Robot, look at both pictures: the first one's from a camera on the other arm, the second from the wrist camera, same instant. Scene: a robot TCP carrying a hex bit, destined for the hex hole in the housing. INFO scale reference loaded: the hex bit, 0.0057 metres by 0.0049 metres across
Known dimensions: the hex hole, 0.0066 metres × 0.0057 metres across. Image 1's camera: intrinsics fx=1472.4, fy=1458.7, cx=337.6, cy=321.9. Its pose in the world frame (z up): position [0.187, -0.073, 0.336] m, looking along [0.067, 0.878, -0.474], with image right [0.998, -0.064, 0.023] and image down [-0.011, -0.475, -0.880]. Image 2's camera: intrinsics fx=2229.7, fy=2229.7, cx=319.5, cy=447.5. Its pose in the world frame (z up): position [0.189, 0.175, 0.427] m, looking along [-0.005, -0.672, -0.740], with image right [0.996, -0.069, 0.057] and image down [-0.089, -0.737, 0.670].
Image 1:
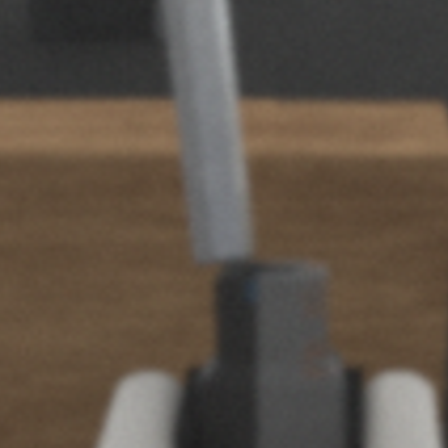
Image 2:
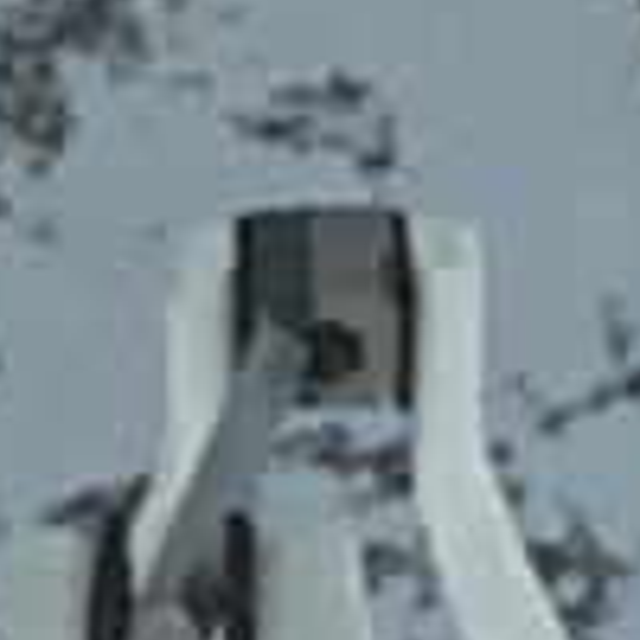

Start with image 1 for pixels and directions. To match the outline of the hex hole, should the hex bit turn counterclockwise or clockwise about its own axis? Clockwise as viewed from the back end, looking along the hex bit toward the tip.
counterclockwise
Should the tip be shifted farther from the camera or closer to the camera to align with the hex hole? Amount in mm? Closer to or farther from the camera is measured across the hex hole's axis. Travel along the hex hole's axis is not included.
closer, 0.5 mm
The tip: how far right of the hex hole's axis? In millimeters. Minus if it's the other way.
-4.4
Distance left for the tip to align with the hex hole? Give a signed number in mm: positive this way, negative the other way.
-4.4
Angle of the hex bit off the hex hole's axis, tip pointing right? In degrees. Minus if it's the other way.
6
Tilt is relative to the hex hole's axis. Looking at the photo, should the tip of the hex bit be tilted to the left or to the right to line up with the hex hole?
To the left.
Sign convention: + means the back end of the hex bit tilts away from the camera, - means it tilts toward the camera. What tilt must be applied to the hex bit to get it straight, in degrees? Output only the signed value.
-6
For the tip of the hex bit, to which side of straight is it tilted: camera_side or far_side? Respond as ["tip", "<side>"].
["tip", "camera_side"]
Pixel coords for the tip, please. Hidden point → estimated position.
[225, 262]
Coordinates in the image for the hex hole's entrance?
[272, 268]
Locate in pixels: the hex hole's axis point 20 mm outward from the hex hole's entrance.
[271, 49]
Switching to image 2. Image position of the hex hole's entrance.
[328, 354]
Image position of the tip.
[278, 354]
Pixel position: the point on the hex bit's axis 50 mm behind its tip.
[202, 549]
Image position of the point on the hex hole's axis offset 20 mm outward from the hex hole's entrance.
[337, 441]
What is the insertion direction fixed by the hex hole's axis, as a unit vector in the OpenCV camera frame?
[-0.03, -0.39, 0.92]
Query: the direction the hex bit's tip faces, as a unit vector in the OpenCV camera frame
[0.08, -0.30, 0.95]
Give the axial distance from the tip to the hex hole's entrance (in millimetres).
0.5 mm
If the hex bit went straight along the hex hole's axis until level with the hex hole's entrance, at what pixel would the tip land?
[278, 352]
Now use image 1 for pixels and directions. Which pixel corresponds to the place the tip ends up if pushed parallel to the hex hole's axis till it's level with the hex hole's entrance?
[225, 267]
